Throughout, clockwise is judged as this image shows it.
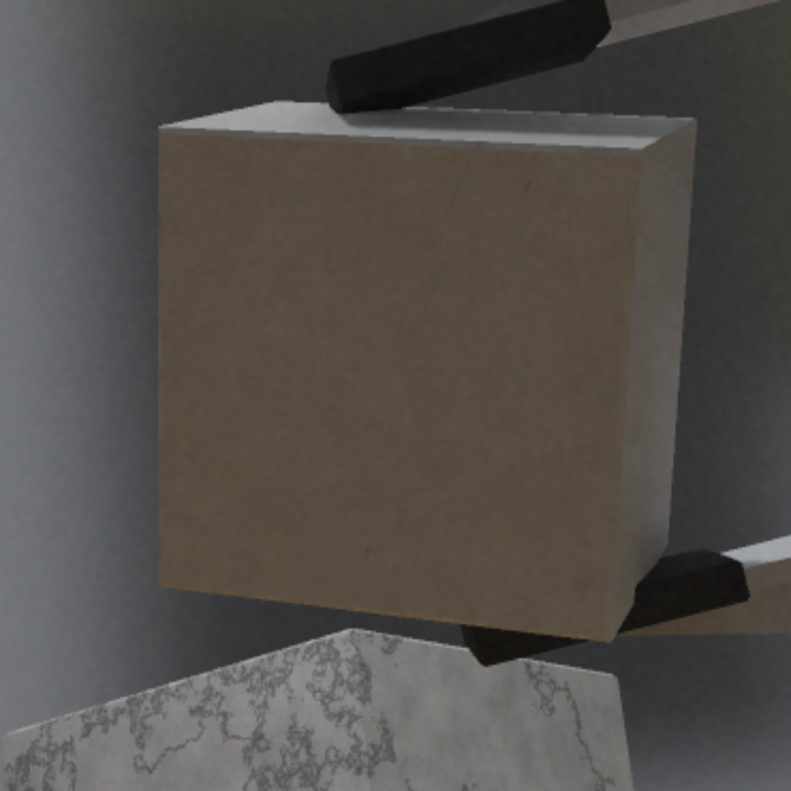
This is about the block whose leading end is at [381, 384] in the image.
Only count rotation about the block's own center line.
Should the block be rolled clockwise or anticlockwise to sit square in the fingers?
Anticlockwise
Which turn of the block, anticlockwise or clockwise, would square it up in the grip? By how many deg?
19° anticlockwise
